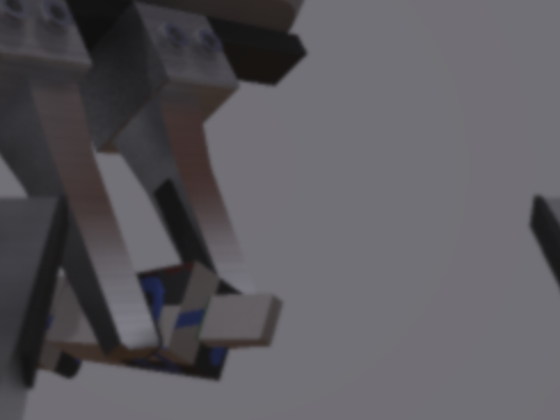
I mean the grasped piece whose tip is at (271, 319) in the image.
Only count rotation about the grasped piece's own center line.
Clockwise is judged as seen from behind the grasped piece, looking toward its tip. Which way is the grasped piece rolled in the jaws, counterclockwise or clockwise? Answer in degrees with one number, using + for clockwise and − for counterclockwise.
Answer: -28

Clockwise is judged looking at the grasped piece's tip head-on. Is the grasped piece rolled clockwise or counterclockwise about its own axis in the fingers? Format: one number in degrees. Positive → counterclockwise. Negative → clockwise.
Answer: -28

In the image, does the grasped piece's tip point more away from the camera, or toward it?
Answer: toward
